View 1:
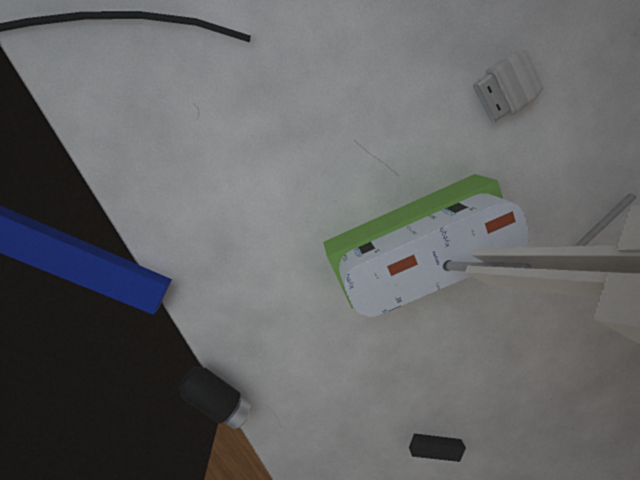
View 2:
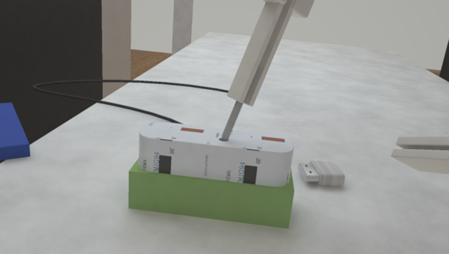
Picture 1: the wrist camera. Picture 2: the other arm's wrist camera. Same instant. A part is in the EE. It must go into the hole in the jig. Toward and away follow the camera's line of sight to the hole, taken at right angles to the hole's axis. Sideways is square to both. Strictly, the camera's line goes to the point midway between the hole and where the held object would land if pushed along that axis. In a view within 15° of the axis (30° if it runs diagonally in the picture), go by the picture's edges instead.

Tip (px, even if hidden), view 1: (449, 265)
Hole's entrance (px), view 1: (448, 265)
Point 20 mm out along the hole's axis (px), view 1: (466, 281)
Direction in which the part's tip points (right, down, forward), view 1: [-0.23, 0.04, 0.97]
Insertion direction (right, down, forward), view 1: [-0.07, -0.31, 0.95]
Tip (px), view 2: (224, 138)
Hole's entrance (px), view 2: (223, 139)
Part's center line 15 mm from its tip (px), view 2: (233, 116)
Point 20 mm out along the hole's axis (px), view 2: (226, 109)
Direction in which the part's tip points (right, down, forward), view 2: [-0.38, 0.92, 0.09]
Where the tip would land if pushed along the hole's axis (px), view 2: (224, 139)
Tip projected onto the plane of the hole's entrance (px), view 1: (449, 265)
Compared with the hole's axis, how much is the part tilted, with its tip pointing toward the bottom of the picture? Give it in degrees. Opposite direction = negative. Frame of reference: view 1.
+21
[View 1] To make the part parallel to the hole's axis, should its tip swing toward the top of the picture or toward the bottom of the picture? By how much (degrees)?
21° up
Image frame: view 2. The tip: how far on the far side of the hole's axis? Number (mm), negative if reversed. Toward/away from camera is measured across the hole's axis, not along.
0.0
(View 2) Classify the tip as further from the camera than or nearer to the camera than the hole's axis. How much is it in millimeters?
0.0 mm
